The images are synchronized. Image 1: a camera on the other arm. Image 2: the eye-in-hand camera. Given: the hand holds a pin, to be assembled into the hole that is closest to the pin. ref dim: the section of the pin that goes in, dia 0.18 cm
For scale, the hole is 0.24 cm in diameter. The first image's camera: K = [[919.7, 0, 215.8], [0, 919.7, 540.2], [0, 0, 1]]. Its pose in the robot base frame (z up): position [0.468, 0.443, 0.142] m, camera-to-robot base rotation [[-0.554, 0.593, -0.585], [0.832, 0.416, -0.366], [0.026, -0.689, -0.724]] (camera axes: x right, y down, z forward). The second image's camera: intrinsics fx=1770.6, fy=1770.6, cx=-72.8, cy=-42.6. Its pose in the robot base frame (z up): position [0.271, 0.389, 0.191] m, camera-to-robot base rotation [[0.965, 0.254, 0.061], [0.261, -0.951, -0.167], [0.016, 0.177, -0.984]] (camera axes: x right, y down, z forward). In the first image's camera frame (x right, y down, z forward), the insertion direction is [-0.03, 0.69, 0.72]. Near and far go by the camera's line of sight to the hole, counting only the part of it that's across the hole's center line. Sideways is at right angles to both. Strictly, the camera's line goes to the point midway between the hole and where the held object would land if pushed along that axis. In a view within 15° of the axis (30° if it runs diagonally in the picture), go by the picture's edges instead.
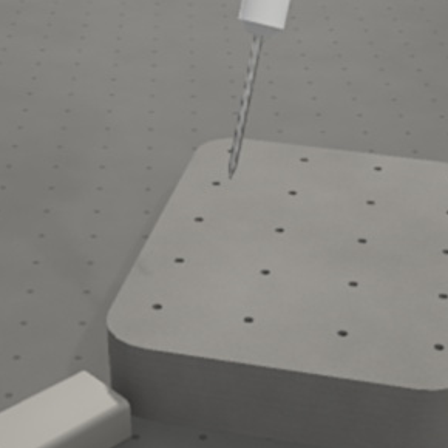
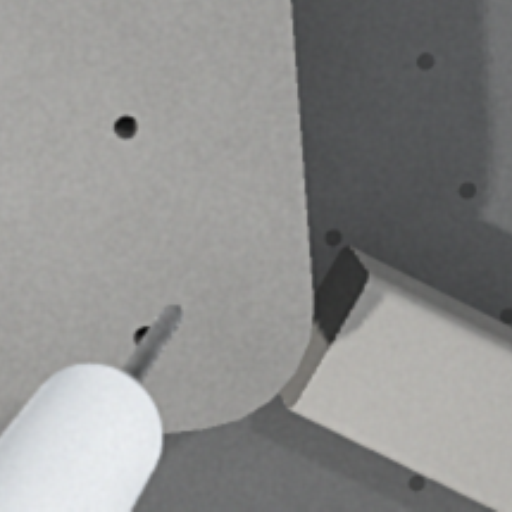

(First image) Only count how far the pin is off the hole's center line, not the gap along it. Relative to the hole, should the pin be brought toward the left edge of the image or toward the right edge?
It should be brought toward the right edge.
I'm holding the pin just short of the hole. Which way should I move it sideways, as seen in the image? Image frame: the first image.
Right.
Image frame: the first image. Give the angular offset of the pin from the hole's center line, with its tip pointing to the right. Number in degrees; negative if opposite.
-9
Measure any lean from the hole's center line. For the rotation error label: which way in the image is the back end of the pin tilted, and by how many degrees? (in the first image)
Right, 9°
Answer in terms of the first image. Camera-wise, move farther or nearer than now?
Nearer
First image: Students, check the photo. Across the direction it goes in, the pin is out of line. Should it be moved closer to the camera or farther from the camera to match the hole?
Closer
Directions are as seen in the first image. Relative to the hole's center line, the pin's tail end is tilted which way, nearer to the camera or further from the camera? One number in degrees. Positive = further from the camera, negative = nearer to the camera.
18
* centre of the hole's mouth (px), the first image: [248, 319]
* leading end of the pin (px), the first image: [230, 179]
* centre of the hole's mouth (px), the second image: [126, 127]
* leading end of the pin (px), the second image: [178, 306]
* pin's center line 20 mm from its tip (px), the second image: [125, 384]
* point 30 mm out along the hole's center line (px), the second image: [172, 225]
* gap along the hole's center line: 33 mm
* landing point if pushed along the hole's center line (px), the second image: [127, 183]
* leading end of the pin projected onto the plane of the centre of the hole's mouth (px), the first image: [224, 315]
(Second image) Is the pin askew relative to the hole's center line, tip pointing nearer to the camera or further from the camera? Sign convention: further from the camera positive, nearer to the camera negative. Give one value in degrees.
12
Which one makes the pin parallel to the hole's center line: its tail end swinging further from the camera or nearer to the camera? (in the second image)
further
